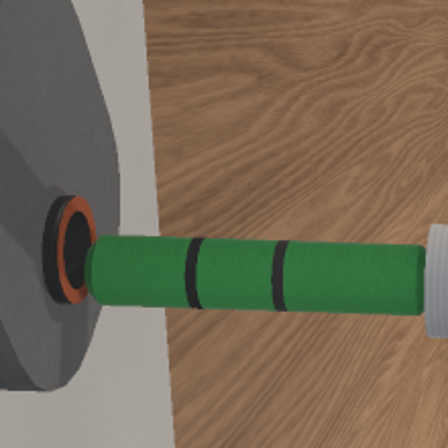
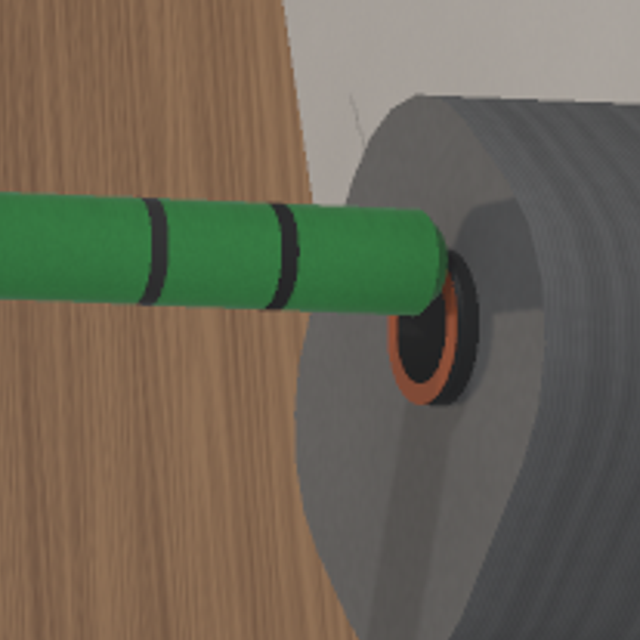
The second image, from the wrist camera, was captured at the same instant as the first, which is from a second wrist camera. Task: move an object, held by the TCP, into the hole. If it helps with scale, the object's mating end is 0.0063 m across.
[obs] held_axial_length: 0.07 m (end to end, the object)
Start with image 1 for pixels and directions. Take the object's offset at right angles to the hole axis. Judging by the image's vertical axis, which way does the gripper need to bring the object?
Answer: Up
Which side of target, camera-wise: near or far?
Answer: Far.
